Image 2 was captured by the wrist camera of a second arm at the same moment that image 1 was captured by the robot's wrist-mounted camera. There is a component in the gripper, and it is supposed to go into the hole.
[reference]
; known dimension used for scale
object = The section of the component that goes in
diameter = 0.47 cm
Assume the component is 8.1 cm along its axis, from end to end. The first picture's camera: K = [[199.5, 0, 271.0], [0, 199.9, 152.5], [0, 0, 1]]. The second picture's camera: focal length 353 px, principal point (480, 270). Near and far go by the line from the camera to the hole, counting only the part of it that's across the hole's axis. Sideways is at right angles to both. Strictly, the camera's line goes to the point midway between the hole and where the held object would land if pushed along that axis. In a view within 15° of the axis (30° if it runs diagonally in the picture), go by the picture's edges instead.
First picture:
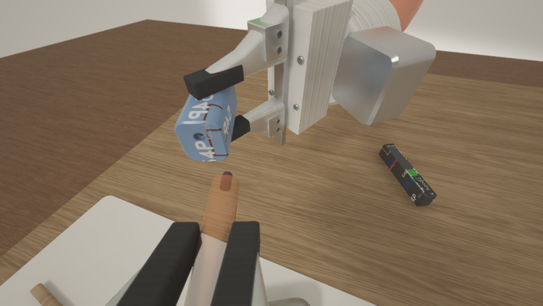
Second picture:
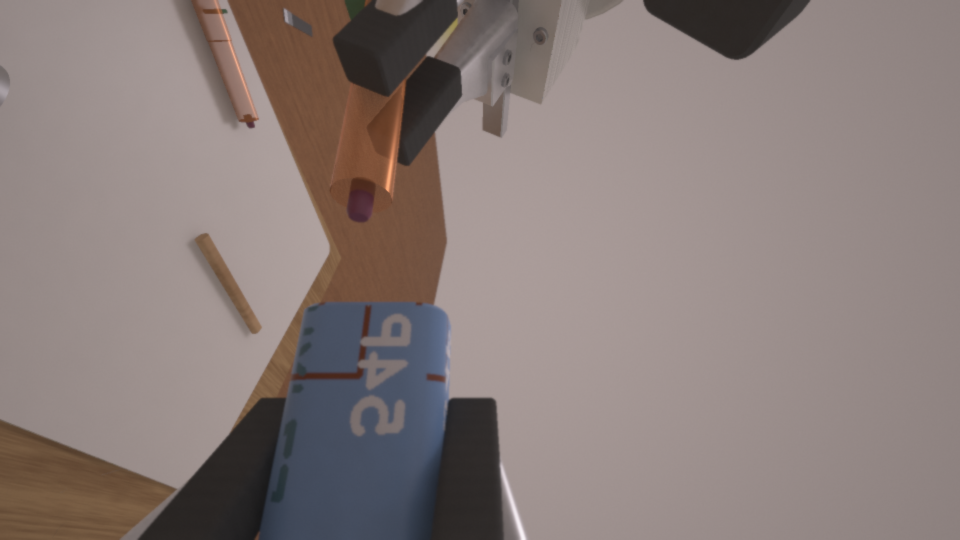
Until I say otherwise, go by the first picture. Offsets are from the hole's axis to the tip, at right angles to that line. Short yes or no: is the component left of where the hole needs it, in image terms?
No
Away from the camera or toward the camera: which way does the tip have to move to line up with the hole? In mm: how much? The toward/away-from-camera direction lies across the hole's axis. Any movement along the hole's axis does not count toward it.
Toward, 2 mm
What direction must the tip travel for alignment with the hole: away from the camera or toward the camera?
Toward
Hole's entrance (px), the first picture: (199, 137)
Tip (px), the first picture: (227, 173)
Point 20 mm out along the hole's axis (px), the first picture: (188, 171)
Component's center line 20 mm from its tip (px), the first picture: (220, 215)
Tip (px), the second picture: (358, 217)
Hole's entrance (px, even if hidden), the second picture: (405, 317)
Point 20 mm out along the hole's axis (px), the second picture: (412, 234)
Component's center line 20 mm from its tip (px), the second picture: (370, 137)
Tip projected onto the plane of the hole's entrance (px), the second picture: (346, 295)
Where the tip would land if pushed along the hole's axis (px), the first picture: (232, 148)
